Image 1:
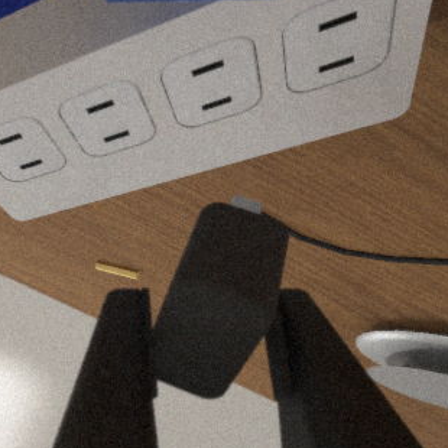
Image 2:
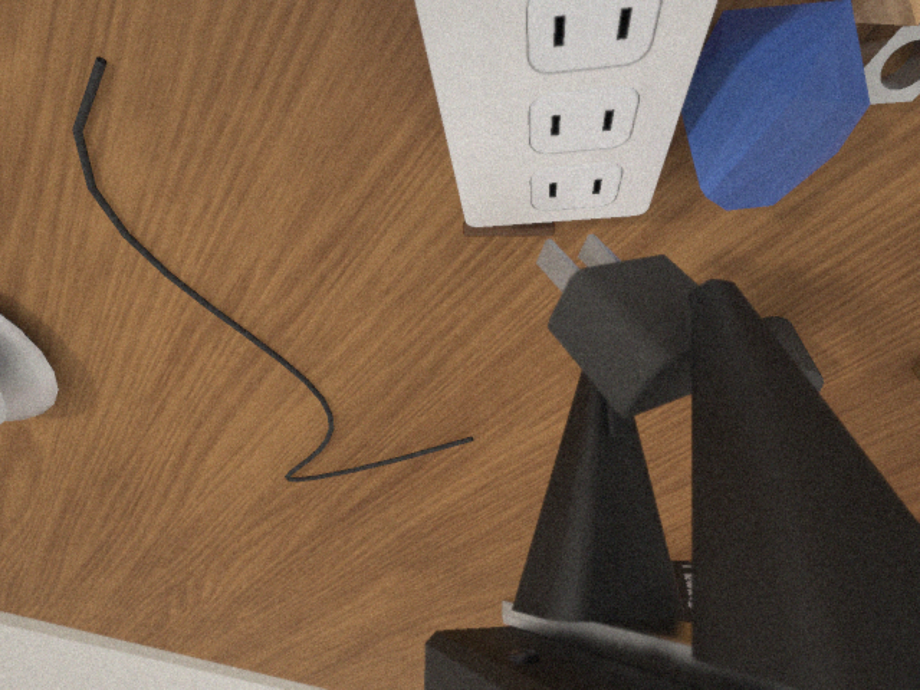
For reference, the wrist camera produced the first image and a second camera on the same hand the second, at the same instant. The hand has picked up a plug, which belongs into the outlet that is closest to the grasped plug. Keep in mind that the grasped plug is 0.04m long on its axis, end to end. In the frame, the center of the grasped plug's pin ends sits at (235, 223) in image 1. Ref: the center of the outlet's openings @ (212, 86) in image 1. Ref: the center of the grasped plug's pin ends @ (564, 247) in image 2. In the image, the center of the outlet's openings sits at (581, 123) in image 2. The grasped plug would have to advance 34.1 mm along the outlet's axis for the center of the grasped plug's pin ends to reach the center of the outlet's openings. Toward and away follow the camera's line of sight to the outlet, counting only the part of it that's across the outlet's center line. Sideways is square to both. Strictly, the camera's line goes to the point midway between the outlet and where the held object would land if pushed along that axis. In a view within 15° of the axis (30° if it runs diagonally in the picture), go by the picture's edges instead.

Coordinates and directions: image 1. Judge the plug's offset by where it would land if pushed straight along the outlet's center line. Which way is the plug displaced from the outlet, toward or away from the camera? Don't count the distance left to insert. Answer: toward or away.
away
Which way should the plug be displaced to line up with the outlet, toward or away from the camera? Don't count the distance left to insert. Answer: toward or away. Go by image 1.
toward
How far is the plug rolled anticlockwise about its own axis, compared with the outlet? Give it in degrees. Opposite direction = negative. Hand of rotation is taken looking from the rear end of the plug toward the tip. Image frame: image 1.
-28.3
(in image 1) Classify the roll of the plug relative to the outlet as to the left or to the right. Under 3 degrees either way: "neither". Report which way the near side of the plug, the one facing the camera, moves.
right
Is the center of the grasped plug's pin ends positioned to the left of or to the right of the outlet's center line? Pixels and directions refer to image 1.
right
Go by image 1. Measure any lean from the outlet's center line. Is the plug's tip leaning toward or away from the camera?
It's leaning away from the camera.
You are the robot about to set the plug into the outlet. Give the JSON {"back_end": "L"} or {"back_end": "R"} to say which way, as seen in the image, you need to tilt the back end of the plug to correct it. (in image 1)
{"back_end": "R"}
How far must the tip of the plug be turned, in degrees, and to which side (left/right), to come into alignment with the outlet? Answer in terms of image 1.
13.2 degrees, left
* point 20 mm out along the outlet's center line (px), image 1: (222, 156)
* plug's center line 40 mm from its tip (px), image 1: (199, 344)
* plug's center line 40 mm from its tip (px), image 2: (687, 375)
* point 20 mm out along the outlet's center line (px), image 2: (587, 191)
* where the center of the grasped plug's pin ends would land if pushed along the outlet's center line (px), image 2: (555, 126)
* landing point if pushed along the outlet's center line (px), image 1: (217, 103)
